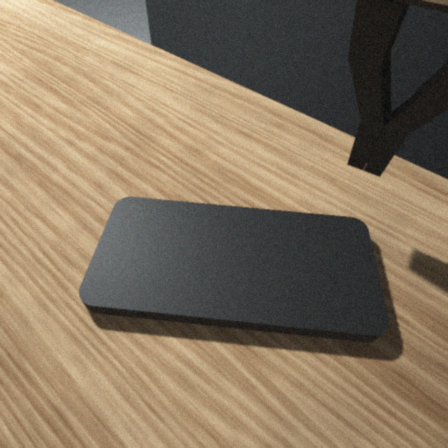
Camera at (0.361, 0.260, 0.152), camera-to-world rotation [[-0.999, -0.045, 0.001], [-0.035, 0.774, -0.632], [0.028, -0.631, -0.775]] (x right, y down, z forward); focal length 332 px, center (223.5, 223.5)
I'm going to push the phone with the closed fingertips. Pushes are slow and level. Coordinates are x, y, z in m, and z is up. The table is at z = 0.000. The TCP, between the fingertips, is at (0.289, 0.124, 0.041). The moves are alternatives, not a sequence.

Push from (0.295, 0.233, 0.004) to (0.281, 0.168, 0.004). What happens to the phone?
It slides, and turns counterclockwise by about 25° (seen from above).

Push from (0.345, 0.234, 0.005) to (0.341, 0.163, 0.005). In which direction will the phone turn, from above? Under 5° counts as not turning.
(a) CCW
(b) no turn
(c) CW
a

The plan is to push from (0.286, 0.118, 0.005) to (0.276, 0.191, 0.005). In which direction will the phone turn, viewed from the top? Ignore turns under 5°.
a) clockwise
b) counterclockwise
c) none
a

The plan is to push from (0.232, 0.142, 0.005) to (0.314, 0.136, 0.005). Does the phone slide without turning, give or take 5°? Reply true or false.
false

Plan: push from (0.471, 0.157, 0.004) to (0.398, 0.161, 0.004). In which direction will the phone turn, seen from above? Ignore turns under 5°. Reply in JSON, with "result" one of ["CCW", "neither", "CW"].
{"result": "neither"}

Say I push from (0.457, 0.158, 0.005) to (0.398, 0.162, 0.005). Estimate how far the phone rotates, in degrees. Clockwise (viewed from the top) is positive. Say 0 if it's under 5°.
0

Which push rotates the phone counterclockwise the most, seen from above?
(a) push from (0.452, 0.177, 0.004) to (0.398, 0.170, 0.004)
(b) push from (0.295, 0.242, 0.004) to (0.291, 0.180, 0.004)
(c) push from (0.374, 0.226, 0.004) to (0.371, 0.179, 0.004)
(b)

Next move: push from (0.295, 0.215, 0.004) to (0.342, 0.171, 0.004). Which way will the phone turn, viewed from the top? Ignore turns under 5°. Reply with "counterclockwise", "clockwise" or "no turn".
counterclockwise
